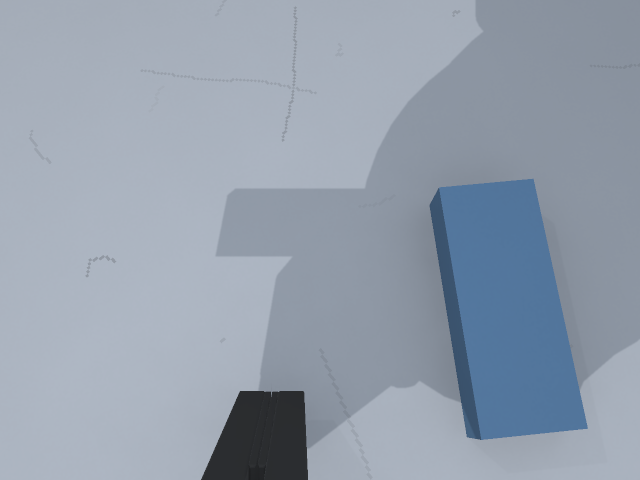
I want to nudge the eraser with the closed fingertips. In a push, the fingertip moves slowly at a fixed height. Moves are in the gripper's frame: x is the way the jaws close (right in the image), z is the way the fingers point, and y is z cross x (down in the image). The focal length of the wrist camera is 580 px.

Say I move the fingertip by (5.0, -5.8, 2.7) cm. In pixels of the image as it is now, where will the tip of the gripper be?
(480, 155)

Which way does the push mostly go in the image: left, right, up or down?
up

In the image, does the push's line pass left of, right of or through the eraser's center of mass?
Left of it

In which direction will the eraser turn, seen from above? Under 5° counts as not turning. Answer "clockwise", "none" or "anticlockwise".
clockwise
